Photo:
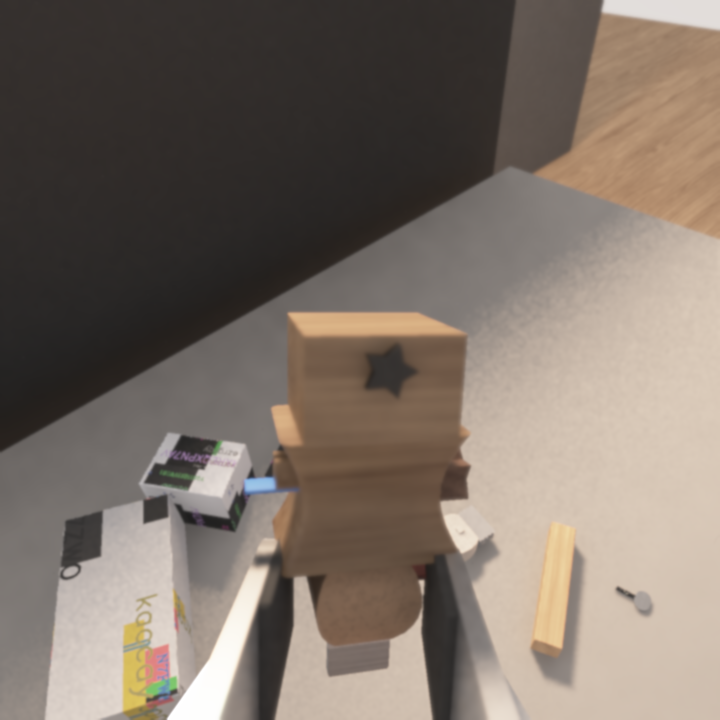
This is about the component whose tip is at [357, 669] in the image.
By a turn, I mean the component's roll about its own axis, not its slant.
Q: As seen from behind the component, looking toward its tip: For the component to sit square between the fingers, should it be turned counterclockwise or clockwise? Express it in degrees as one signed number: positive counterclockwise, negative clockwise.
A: -14

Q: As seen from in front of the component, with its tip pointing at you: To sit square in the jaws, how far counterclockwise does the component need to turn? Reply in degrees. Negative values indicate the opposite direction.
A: 14

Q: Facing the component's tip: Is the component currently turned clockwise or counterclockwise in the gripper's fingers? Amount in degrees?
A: clockwise, 14 degrees

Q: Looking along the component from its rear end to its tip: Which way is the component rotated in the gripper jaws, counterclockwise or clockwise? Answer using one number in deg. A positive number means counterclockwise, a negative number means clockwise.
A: 14
